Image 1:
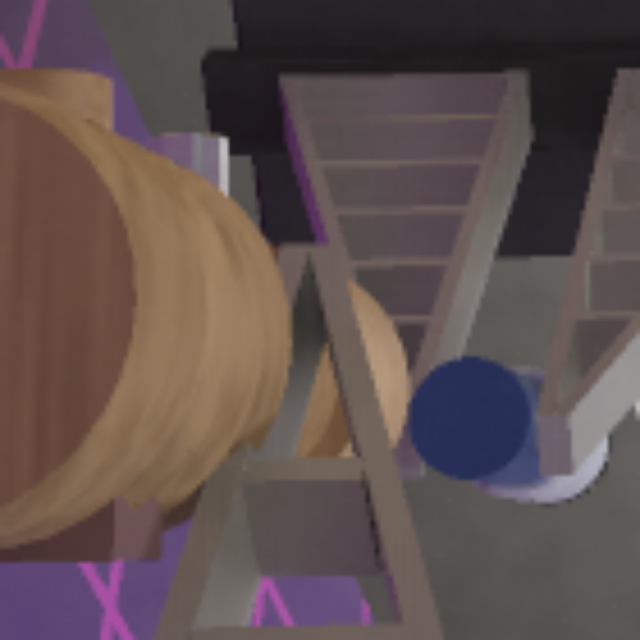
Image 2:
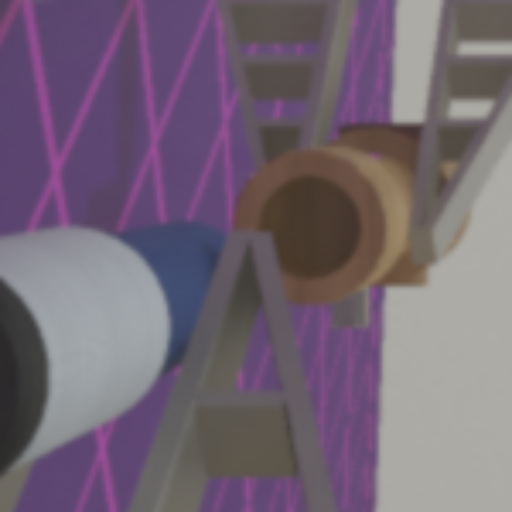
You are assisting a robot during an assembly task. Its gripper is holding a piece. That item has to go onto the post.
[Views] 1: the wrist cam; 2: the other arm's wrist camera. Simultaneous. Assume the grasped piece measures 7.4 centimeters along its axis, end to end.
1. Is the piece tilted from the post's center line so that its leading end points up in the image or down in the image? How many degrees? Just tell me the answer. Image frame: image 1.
0.1° up
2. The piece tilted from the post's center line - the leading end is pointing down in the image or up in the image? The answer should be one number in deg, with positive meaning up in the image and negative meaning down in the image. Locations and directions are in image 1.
0.1
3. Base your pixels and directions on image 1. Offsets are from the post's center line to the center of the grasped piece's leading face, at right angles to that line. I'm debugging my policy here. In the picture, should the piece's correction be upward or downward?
Upward
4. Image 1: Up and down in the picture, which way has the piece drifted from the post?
Down
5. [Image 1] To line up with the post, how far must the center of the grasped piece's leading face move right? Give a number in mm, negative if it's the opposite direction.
2.8
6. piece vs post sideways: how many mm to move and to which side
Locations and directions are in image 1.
2.8 mm, right
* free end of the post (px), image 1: (469, 418)
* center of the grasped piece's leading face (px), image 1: (280, 391)
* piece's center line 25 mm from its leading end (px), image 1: (189, 370)
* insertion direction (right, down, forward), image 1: [0.00, 0.18, 0.98]
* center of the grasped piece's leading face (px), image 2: (309, 227)
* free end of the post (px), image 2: (183, 288)
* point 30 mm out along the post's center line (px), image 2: (260, 262)
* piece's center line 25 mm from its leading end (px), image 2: (346, 216)
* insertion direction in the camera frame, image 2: [0.00, 0.01, -1.00]
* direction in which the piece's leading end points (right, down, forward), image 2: [0.00, 0.02, -1.00]
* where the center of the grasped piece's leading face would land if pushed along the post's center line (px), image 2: (151, 274)
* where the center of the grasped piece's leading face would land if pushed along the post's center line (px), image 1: (441, 431)
